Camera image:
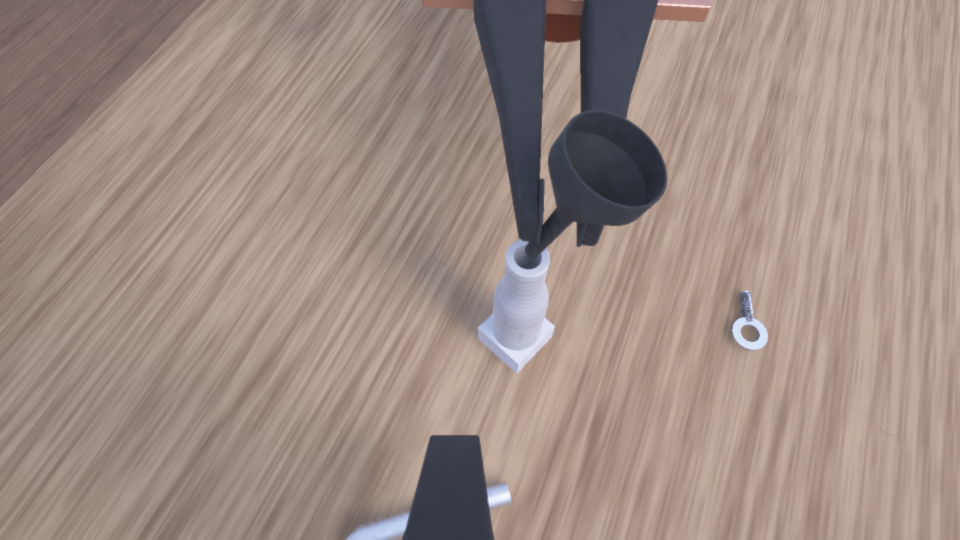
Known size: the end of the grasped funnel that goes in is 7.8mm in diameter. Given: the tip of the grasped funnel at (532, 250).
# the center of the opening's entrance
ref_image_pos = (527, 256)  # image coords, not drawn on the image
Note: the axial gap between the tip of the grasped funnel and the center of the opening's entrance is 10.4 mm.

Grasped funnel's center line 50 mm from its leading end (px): (598, 177)

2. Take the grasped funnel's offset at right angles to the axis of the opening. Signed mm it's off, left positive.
-1.2 mm

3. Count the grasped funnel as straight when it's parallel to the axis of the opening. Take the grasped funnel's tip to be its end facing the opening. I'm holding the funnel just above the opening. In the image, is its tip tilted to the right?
No

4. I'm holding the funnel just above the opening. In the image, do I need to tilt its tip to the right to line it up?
Yes
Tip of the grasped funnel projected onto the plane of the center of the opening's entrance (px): (530, 263)
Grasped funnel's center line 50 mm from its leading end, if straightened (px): (545, 170)

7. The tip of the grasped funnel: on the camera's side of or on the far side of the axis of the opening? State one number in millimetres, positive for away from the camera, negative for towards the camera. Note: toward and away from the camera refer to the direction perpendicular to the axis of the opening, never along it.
-2.8

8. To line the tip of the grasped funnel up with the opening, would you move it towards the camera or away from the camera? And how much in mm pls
Away, 2.8 mm
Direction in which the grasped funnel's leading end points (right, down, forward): [-0.34, 0.43, 0.84]
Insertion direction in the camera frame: [-0.01, 0.47, 0.88]
